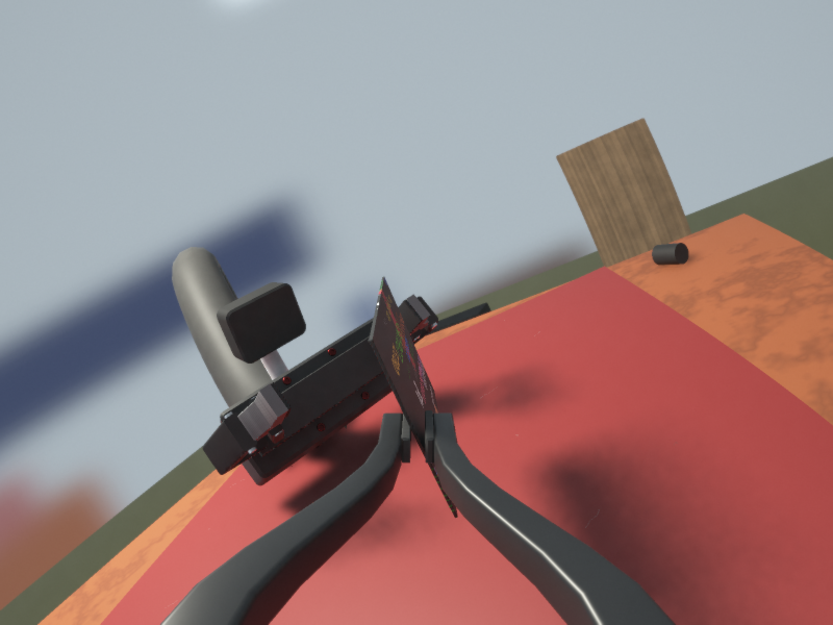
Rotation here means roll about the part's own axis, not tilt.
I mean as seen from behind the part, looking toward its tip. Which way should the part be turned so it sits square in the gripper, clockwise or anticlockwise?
Clockwise
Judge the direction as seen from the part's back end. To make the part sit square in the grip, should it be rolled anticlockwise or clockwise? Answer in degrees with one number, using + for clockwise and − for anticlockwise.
22.5
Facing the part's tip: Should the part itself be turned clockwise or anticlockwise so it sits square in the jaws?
Anticlockwise
